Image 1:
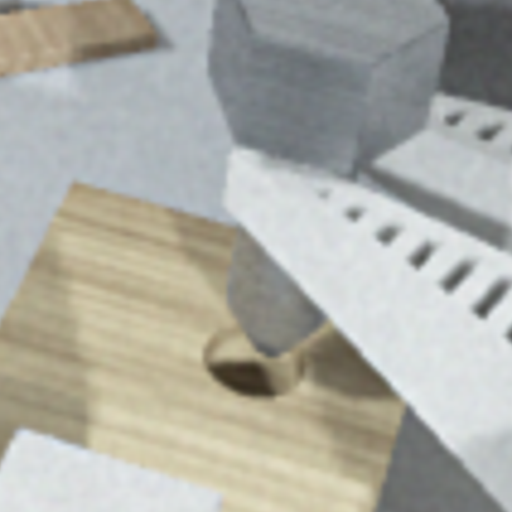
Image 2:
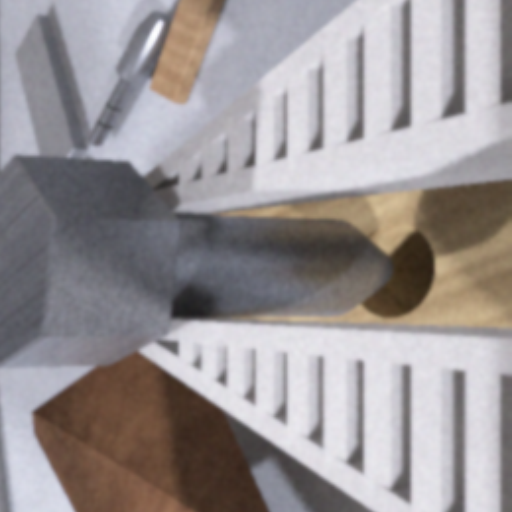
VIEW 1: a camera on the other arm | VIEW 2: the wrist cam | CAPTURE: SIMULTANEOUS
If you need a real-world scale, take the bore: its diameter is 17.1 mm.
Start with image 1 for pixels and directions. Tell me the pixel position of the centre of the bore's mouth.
[254, 360]

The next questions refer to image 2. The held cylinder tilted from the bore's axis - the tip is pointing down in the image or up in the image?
up

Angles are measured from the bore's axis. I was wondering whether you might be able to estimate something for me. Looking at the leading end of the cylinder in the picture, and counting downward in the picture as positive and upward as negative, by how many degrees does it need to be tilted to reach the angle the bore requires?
+4°

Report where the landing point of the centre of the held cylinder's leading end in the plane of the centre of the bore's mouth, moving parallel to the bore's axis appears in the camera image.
[402, 270]

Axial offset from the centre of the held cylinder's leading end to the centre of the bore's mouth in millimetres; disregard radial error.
5.7 mm

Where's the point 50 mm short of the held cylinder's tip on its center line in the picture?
[129, 265]

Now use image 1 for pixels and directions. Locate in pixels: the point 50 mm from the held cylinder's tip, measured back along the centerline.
[313, 110]

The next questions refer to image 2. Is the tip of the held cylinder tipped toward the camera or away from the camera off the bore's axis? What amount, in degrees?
0°

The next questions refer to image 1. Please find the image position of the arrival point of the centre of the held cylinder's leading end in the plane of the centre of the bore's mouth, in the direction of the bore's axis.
[265, 367]

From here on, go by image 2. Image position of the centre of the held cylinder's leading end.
[376, 268]

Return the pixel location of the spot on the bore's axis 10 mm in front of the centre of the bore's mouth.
[347, 266]

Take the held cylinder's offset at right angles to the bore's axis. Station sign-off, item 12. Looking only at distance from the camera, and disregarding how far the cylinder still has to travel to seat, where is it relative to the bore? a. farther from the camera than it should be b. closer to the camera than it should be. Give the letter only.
b

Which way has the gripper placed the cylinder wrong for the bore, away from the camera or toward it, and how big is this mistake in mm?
Toward the camera, 2.2 mm.

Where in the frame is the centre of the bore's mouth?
[391, 271]

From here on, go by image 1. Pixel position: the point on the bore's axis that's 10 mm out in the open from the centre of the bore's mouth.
[264, 317]

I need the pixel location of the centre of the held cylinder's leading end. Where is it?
[271, 342]

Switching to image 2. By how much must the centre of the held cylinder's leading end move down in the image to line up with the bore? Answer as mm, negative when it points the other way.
0.2

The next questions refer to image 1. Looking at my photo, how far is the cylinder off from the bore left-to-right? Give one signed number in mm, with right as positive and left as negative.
+2.0 mm

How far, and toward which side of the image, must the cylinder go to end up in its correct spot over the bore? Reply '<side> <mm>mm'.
left 2.0mm
